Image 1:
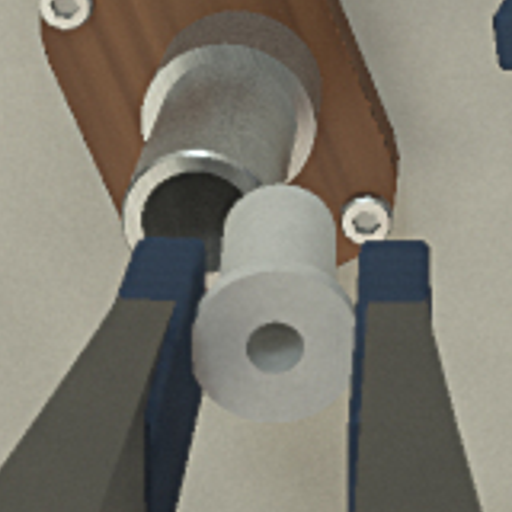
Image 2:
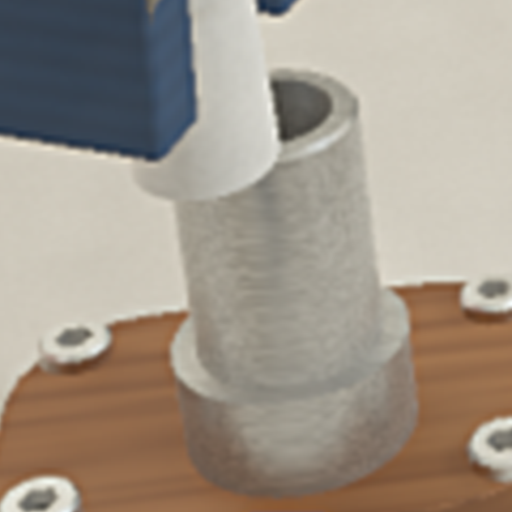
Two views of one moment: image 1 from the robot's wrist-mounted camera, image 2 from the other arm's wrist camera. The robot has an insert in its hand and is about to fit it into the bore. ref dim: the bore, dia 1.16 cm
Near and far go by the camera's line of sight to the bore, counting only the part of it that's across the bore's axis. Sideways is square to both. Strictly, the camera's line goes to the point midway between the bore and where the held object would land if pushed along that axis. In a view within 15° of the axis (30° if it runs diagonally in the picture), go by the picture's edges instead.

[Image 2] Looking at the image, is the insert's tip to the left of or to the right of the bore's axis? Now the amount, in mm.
4.7 mm left

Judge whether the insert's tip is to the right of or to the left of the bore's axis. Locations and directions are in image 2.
Left

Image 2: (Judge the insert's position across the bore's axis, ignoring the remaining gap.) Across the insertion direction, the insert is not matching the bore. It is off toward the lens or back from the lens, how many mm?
Toward the lens, 7.0 mm.

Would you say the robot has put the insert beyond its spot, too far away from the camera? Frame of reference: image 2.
No

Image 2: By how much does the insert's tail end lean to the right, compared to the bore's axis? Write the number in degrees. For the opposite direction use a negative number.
-2

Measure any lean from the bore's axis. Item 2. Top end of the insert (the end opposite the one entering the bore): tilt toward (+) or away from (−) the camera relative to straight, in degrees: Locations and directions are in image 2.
5°

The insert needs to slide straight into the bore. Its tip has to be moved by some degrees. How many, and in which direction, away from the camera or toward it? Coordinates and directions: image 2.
5 degrees, toward the camera.
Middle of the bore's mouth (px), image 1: (197, 223)
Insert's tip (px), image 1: (279, 235)
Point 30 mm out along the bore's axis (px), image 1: (141, 405)
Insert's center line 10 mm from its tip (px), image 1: (277, 288)
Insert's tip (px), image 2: (205, 157)
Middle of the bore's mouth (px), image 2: (260, 112)
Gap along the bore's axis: 0.7 mm
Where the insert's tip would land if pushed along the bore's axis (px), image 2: (206, 164)
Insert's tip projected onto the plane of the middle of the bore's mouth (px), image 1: (280, 232)
